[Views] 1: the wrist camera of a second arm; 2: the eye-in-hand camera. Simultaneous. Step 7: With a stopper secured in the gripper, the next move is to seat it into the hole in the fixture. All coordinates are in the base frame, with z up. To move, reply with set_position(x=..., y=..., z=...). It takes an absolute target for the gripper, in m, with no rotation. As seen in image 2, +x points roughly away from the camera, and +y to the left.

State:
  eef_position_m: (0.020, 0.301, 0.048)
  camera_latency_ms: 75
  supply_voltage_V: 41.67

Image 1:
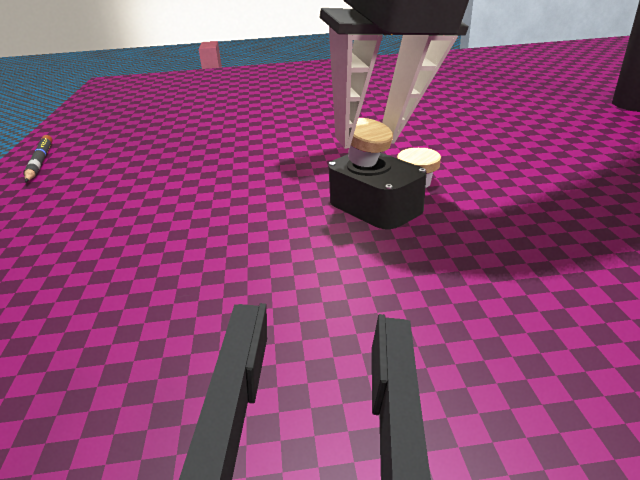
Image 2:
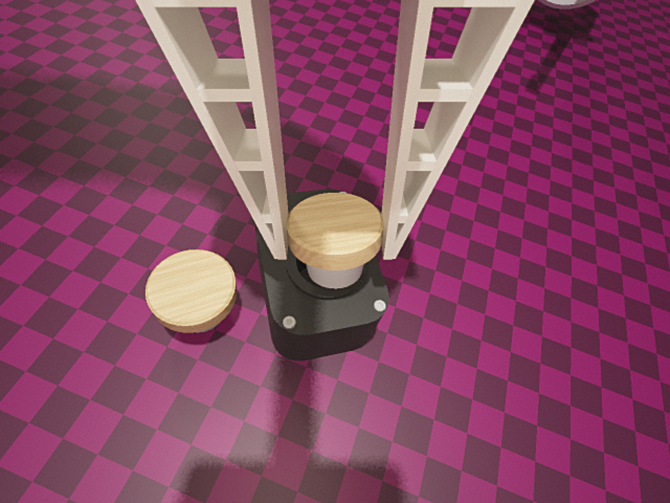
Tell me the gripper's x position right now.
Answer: 0.020 m
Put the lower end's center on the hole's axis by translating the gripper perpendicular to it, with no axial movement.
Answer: set_position(x=0.024, y=0.304, z=0.048)
